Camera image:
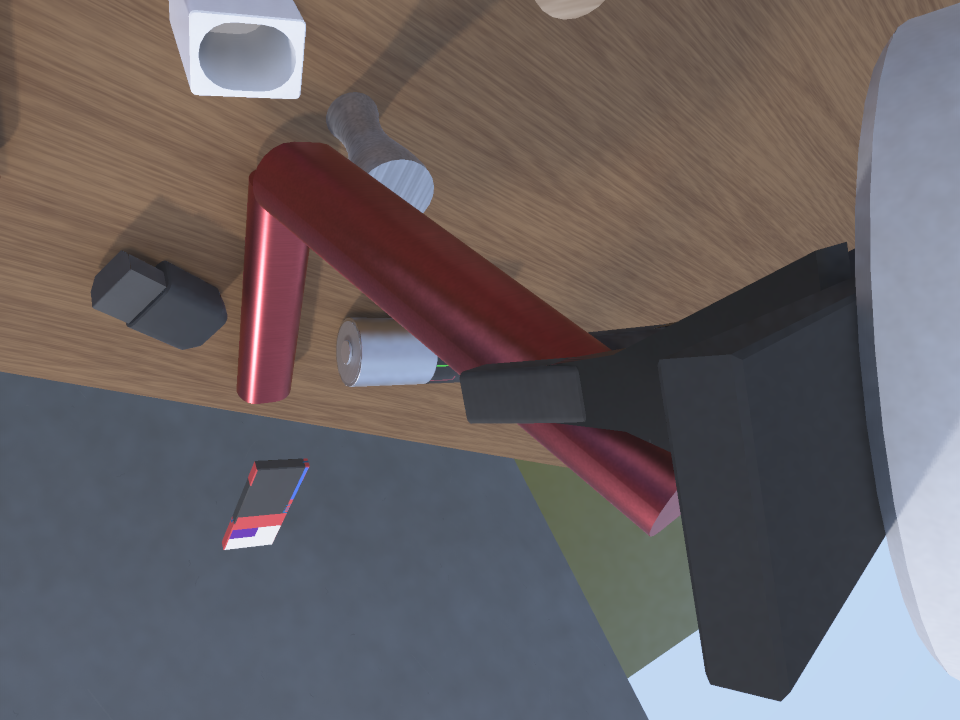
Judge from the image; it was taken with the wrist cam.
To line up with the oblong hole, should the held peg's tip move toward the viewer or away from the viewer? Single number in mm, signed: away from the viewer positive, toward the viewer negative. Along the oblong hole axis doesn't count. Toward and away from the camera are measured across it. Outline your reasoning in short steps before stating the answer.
Tip at (298, 177), oblong hole at (248, 58)
Gap along the axis ≈ 48.3 mm
Pushed straight in, it lands at (258, 80)
Its miss has a component of 24.3 px away from the viewer
Scale that way ≈ 3.52 px/mm
Offset = 24.3 / 3.52 = 6.9 mm
Answer: -6.9
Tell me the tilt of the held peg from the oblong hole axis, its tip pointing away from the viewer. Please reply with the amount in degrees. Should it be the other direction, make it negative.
-4
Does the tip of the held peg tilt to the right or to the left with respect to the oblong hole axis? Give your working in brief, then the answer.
Tip at (298, 177)
50 mm back along its center line: (434, 283)
If it were straight, that would be at (357, 317)
The difference has a component of 85.2 px to the right
At about 4.8 px/mm, that's 85.2 / 4.8 = 17.8 mm
Its rear end leans asin(17.8 / 50) = 21° that way, so its tip points to the left
Answer: left
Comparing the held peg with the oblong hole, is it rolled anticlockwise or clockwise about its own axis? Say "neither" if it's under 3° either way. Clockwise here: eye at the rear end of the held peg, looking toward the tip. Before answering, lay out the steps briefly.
Across its tip, its midline runs from (291, 211) to (306, 142)
Matched to the oblong hole, that would run from (297, 210) to (300, 142)
So it's rolled about 11° clockwise
Answer: clockwise
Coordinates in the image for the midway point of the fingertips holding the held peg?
(533, 373)
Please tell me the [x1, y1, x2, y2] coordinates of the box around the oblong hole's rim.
[198, 22, 295, 91]
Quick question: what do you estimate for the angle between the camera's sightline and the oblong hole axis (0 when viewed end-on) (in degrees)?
27°
